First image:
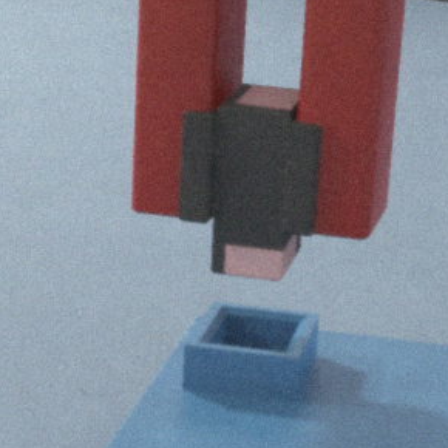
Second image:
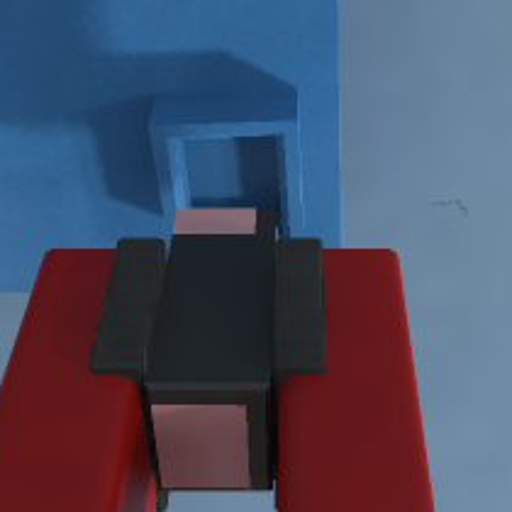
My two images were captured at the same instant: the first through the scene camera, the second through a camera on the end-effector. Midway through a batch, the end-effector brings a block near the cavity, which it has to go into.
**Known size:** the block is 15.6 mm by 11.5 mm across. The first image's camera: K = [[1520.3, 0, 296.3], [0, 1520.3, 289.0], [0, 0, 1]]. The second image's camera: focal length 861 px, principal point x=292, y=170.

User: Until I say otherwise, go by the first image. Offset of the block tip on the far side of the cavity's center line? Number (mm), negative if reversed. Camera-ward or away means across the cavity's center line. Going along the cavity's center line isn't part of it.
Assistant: 0.8
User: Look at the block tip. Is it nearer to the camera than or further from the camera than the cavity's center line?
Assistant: further
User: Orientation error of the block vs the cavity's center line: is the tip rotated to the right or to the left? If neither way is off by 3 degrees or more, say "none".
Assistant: none
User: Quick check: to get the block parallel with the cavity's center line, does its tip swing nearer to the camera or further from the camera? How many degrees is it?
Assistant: nearer, 4 degrees
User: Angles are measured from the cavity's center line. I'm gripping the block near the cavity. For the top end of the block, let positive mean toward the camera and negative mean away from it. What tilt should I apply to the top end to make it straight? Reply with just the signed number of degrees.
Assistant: -4
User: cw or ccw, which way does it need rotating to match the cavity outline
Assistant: ccw
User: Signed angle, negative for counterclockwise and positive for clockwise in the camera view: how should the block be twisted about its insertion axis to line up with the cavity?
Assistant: -3°
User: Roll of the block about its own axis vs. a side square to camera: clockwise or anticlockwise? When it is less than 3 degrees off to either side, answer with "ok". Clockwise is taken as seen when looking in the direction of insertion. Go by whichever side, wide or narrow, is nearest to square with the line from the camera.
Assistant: clockwise
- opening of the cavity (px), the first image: x=254, y=328
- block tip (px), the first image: x=256, y=262
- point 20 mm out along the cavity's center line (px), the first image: x=261, y=212
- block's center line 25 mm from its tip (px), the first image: x=264, y=115
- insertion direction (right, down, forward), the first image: [-0.07, 0.95, 0.31]
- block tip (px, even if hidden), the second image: x=229, y=257
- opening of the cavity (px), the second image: x=230, y=194
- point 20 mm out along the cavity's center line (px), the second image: x=220, y=304
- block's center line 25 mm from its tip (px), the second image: x=213, y=419
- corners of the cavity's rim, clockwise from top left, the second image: x=174, y=143, x=275, y=140, x=282, y=240, x=189, y=243
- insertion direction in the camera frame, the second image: [0.00, -0.61, 0.79]
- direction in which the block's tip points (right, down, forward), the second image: [0.00, -0.56, 0.83]
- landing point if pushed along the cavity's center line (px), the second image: x=234, y=198
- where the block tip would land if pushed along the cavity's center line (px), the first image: x=252, y=326
